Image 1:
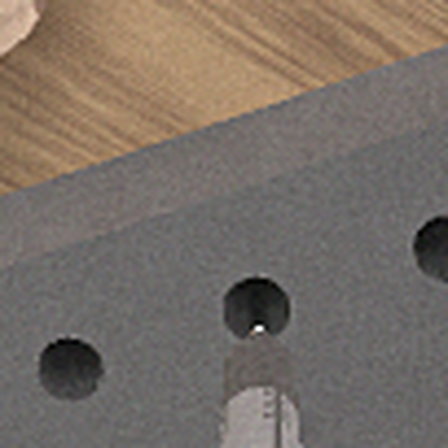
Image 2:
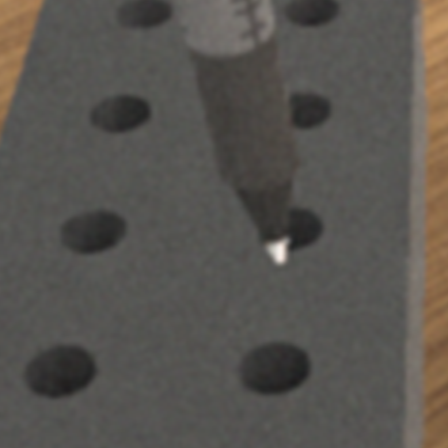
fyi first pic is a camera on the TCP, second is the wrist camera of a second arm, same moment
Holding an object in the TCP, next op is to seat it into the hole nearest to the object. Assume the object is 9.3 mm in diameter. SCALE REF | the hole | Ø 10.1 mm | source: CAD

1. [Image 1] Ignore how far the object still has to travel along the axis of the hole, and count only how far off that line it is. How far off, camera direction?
3.7 mm too close to the camera.

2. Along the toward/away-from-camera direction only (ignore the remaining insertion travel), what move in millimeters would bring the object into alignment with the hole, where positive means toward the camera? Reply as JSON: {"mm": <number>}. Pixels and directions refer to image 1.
{"mm": -3.7}

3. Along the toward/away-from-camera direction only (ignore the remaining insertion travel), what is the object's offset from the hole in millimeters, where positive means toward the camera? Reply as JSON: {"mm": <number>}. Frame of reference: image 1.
{"mm": 3.7}

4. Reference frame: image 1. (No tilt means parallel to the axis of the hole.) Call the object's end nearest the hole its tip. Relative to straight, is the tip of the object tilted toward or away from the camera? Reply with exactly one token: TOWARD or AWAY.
TOWARD

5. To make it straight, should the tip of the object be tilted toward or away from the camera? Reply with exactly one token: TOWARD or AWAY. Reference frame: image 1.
AWAY

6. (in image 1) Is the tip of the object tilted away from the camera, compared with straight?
No
